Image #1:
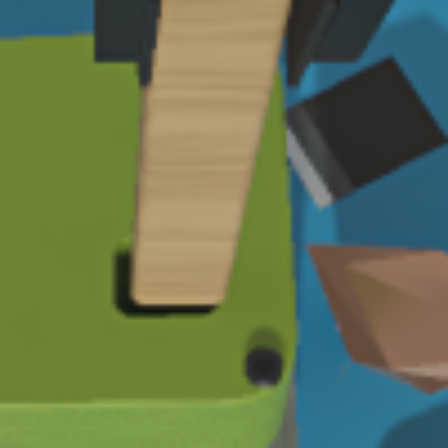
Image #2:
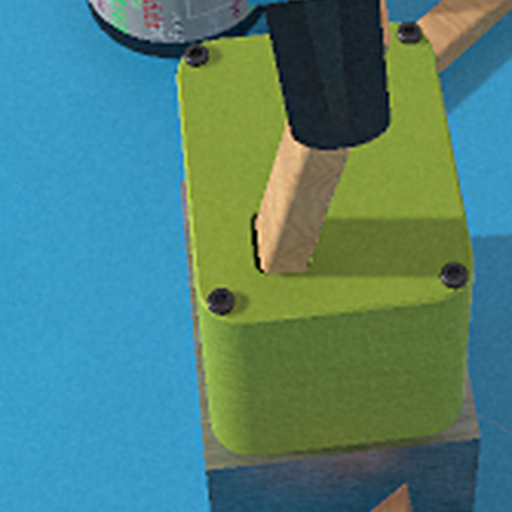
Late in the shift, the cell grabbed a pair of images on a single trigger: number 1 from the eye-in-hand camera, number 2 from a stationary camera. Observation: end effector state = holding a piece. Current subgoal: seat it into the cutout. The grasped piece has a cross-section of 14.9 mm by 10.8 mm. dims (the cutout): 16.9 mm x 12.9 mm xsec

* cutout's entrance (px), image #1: (165, 275)
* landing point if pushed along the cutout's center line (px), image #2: (281, 247)

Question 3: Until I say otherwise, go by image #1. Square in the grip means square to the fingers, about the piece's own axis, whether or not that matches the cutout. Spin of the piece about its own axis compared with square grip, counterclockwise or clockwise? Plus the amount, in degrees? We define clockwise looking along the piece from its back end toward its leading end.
0.0 degrees
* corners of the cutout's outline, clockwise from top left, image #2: (249, 212), (304, 206), (312, 268), (256, 274)

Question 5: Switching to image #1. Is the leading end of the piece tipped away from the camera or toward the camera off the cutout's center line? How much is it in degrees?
8.8 degrees toward
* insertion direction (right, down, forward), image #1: [0.11, 0.36, 0.93]
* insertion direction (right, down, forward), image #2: [0.01, 0.66, 0.75]
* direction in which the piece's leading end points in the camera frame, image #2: [-0.17, 0.58, 0.79]
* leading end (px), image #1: (178, 272)
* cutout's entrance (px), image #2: (280, 240)
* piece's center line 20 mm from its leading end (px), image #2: (295, 203)
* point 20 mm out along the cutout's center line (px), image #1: (158, 239)
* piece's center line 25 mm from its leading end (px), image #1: (188, 197)

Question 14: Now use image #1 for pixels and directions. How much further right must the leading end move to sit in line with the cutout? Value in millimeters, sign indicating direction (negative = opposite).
-2.0

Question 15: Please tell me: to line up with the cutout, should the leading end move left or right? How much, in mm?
2.0 mm left
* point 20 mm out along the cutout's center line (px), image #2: (278, 192)
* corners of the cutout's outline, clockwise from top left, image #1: (112, 238), (217, 235), (220, 314), (113, 316)

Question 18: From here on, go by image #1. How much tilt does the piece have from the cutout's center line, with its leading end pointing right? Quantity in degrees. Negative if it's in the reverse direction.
-7.5

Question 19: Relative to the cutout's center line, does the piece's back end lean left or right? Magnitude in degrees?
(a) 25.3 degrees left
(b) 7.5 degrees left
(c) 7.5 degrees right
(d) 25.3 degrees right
c
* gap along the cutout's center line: 1.7 mm

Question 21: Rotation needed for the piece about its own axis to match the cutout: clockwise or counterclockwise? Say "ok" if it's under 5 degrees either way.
ok
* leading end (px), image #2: (281, 243)
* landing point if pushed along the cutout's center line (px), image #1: (178, 275)

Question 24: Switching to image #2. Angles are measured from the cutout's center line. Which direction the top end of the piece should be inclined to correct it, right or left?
It should be inclined to the left.
